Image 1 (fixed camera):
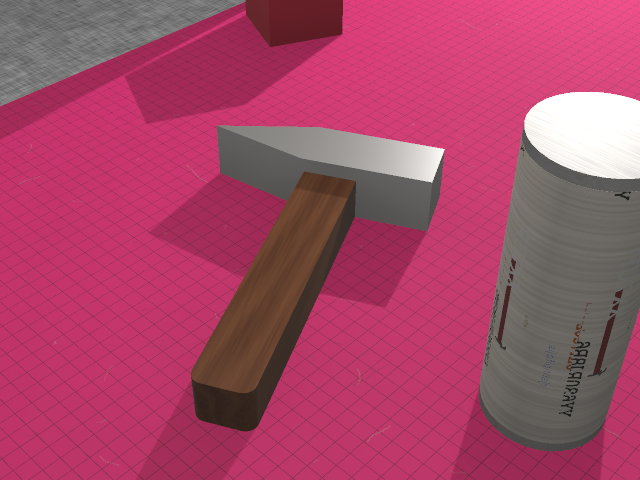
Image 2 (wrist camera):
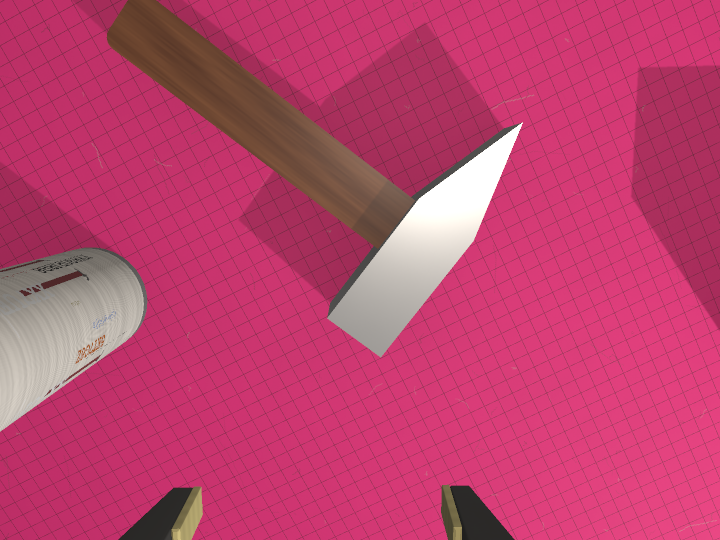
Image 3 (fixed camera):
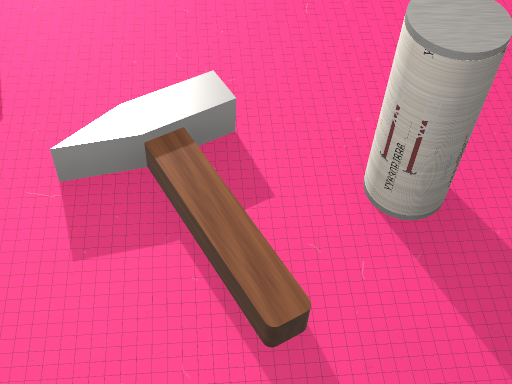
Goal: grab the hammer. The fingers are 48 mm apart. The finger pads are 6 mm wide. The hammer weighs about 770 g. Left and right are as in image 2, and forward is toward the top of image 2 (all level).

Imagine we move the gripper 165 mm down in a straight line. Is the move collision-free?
No.
